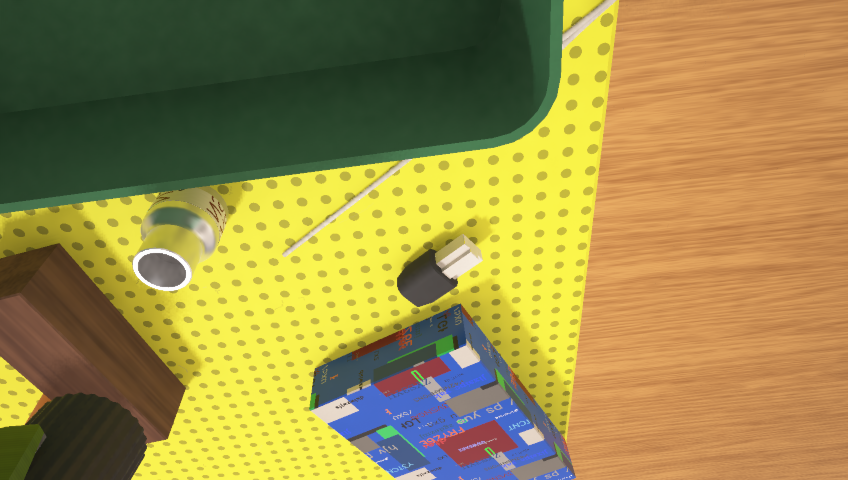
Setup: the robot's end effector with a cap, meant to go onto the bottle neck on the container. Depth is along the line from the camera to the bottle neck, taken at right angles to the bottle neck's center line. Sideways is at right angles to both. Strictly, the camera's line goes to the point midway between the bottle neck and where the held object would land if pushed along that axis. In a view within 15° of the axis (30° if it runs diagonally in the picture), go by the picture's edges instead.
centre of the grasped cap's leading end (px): [90, 437]
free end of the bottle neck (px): [162, 270]
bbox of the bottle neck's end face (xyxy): [131, 248, 191, 291]
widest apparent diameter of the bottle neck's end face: 61 px
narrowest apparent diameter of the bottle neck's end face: 40 px
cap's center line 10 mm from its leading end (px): [65, 470]
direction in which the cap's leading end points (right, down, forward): [-0.03, -0.37, 0.93]
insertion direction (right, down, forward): [-0.05, -0.61, 0.79]
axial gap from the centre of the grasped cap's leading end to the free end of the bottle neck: 62.6 mm
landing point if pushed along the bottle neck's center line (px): [175, 263]
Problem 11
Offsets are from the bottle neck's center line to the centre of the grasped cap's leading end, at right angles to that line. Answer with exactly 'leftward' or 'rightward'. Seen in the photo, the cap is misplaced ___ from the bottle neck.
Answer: rightward
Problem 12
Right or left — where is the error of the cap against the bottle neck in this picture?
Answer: Right
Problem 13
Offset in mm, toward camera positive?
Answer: 4.9 mm
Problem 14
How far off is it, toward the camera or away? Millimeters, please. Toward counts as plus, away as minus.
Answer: +4.9 mm
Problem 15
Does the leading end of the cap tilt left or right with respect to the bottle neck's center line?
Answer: right
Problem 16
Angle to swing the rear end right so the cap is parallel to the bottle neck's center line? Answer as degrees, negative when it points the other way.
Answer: 9
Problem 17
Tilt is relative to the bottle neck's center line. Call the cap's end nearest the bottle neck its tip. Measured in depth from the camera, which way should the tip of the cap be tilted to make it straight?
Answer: Toward the camera
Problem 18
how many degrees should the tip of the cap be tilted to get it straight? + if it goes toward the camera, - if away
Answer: +13°
